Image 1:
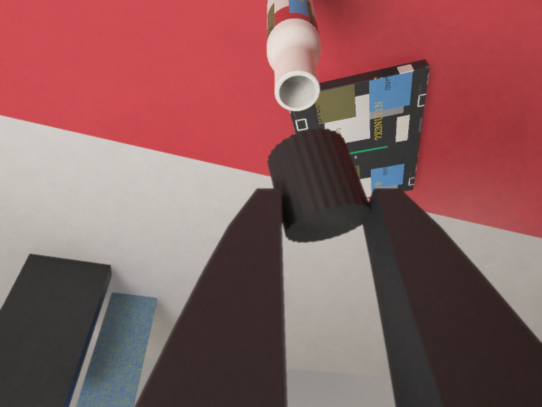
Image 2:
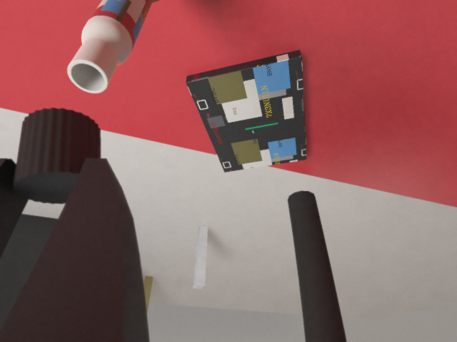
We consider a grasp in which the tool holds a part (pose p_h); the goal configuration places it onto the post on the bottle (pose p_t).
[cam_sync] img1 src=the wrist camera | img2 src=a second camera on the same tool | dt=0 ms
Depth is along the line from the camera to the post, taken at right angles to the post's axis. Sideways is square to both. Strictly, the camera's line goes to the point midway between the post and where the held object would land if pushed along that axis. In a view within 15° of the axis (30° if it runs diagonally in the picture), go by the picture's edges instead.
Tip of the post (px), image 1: [297, 92]
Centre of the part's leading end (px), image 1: [306, 154]
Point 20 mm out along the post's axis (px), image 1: [300, 133]
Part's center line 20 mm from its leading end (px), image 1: [327, 222]
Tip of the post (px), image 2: [88, 77]
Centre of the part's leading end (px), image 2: [63, 130]
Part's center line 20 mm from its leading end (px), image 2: [60, 187]
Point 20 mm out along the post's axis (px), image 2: [68, 112]
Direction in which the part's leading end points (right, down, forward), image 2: [-0.21, -0.88, 0.44]
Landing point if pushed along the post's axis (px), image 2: [91, 79]
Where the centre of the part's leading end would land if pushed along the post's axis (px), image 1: [300, 94]
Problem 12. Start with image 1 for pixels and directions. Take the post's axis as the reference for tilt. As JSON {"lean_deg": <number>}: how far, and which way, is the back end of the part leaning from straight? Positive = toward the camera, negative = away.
{"lean_deg": -13.5}
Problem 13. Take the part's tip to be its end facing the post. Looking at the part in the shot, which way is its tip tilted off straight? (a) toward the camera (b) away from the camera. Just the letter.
a
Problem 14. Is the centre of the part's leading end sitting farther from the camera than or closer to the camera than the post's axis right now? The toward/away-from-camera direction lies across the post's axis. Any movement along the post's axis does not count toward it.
Farther
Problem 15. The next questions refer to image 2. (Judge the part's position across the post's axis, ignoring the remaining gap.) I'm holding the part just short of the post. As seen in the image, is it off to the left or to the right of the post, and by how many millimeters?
To the right, 1.1 mm
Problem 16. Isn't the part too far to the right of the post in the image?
Yes
